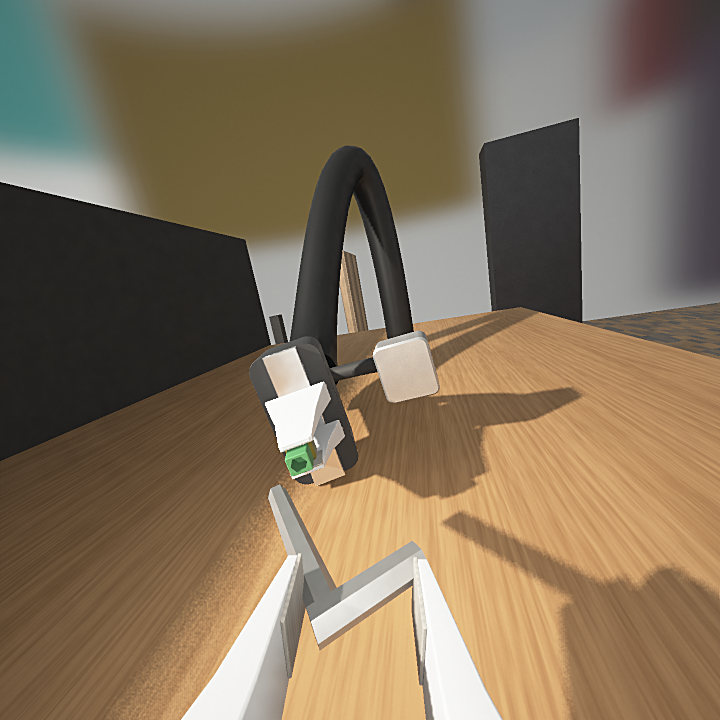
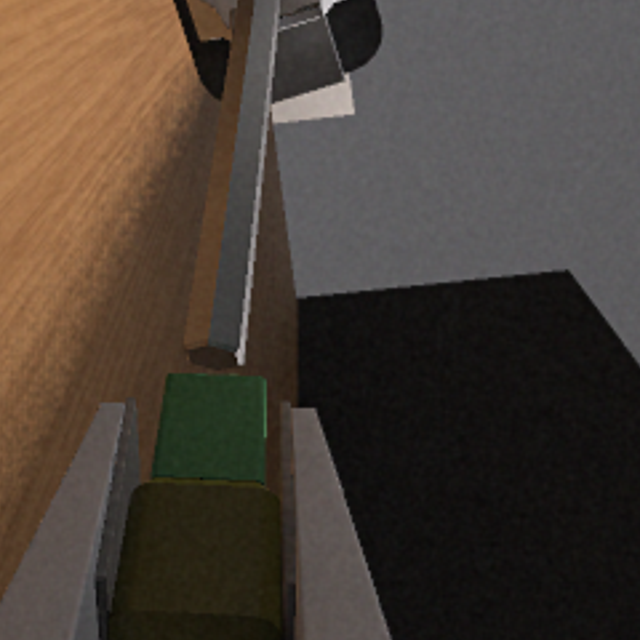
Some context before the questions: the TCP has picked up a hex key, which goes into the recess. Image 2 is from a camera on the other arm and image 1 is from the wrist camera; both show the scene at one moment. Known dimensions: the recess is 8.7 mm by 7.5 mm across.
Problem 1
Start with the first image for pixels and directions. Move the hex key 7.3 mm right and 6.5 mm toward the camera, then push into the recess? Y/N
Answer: No. Tilt the hex key's tail end 15° left and 14° away from the camera, pivoting on its tip. Twist it 6° counterclockwise, as seen from its tail end. Then make that move, and slide it straight in.
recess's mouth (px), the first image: (298, 464)
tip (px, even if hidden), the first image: (277, 493)
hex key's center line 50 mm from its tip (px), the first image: (304, 558)
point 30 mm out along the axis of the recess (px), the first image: (293, 502)
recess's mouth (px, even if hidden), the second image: (216, 413)
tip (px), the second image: (212, 358)
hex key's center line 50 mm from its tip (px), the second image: (252, 55)
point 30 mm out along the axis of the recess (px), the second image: (233, 216)
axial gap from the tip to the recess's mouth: 15.5 mm
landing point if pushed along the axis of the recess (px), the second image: (201, 480)
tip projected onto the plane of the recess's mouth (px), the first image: (281, 474)
